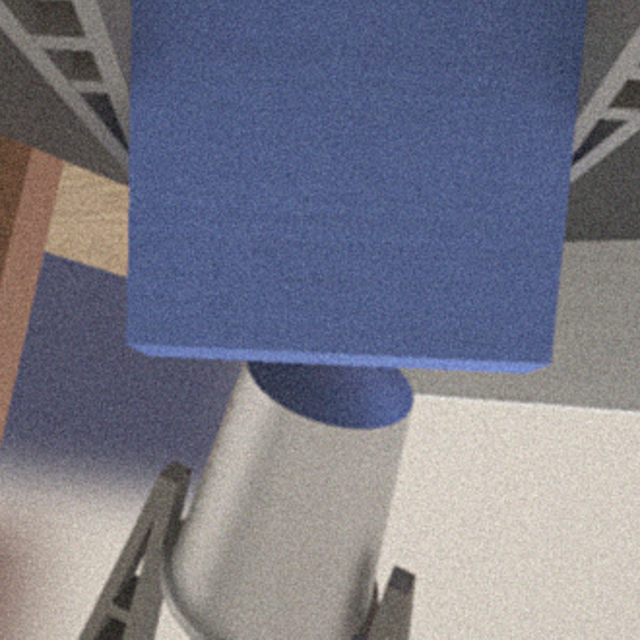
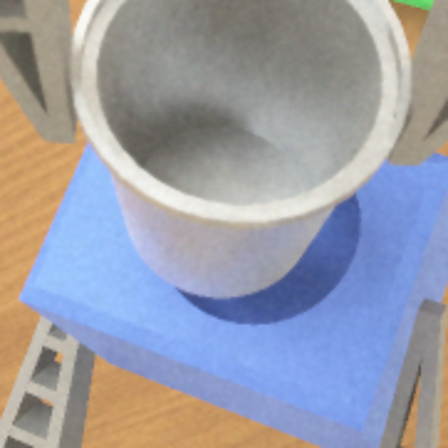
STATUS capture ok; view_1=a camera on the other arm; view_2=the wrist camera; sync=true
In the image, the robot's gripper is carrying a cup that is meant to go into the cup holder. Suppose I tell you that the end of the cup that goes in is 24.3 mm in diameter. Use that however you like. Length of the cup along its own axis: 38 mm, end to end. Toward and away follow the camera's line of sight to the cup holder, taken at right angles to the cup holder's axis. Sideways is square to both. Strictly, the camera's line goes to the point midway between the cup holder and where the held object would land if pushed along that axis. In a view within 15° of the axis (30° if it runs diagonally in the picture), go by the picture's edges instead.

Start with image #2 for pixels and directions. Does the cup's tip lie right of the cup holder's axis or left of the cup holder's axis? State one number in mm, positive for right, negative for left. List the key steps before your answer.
Tip at (219, 207), cup holder at (255, 222)
Gap along the axis ≈ 8.3 mm
Pushed straight in, it lands at (230, 226)
Its miss has a component of 23.9 px left
Scale that way ≈ 7.42 px/mm
Offset = 23.9 / 7.42 = 3.2 mm
Answer: -3.2
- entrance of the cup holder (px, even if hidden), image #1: (311, 314)
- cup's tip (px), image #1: (330, 375)
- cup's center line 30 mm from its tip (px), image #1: (281, 544)
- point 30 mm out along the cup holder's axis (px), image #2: (214, 141)
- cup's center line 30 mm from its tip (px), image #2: (235, 98)
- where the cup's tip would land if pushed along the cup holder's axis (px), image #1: (333, 319)
